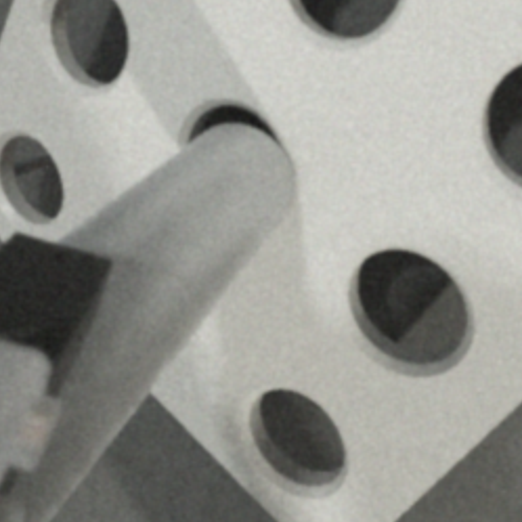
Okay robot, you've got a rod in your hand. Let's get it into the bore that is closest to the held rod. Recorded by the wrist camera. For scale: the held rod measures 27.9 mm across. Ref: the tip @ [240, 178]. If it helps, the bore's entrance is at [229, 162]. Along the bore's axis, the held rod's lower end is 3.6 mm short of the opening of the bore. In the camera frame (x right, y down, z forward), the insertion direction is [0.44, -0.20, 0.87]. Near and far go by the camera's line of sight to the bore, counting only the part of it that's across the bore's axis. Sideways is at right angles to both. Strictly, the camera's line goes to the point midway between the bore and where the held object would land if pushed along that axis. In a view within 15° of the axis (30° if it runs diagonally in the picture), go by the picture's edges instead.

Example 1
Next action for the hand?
Tilt the rod's rear end 9° up in the image and 3° farther from the camera, pivoting on its tip. Move the rod 5 mm up in the image and 4 mm farther from the camera. Then push it straight in.
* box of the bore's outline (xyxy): [182, 106, 279, 217]
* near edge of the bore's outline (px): [271, 139]
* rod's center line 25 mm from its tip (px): [188, 229]
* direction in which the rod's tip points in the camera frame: [0.32, -0.31, 0.89]
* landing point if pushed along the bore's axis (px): [248, 174]
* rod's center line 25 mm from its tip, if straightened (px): [174, 214]
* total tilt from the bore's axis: 9°
